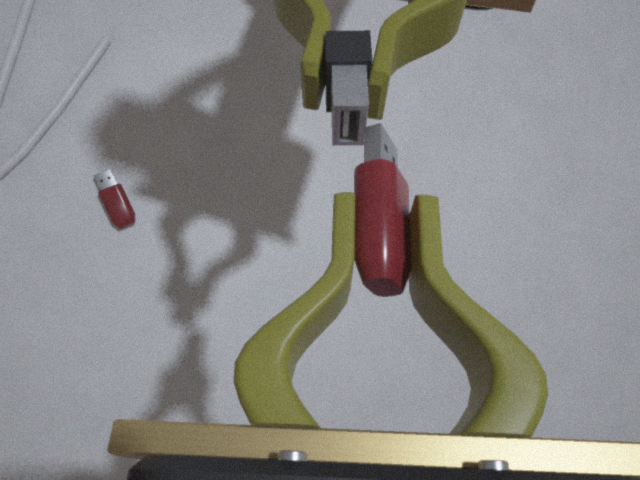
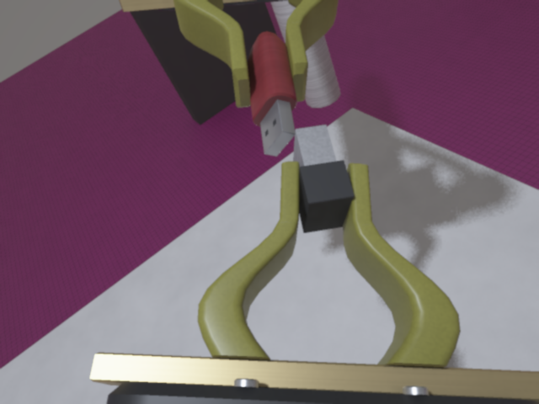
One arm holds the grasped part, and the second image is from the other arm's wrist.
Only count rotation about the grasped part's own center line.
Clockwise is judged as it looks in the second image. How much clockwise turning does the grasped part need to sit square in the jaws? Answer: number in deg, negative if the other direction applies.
-27
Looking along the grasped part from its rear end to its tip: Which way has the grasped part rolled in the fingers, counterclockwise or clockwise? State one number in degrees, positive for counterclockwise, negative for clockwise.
27
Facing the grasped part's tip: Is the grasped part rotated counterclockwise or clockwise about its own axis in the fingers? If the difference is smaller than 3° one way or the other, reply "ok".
clockwise
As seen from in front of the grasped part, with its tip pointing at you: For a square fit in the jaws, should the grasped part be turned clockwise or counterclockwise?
counterclockwise
